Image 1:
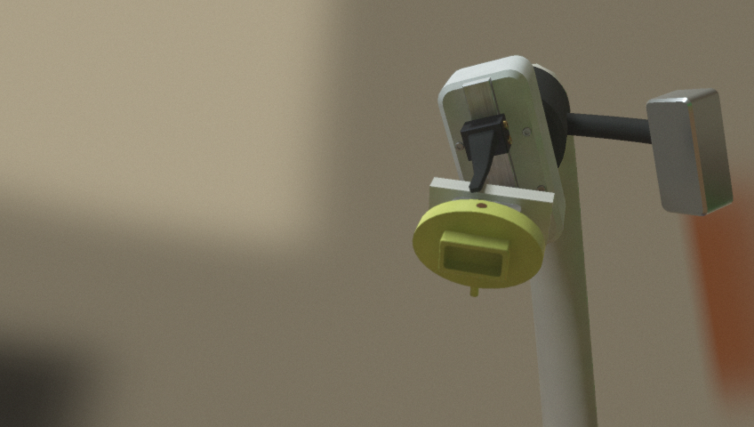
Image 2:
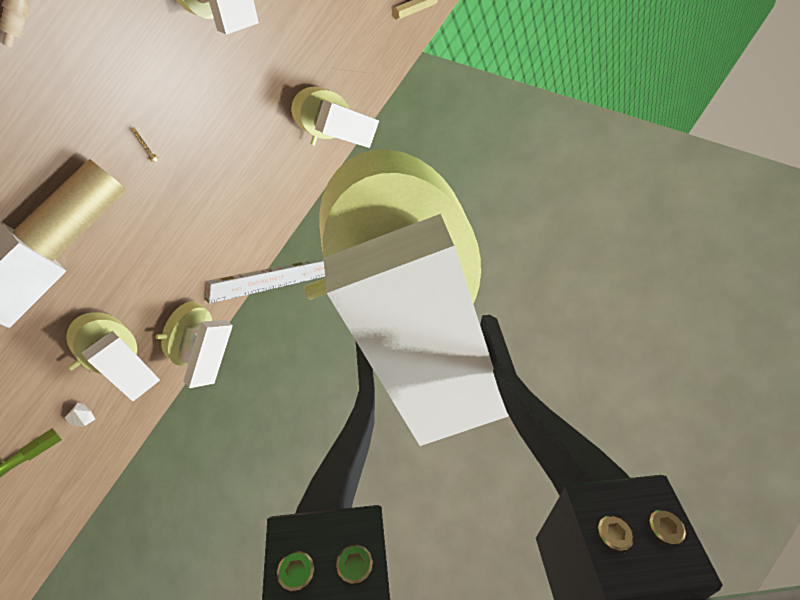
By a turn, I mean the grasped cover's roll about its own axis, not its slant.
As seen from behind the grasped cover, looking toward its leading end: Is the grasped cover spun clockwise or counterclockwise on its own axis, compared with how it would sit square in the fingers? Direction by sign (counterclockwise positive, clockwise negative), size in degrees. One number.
+19

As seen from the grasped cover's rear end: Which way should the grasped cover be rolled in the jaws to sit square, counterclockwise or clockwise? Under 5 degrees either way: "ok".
clockwise
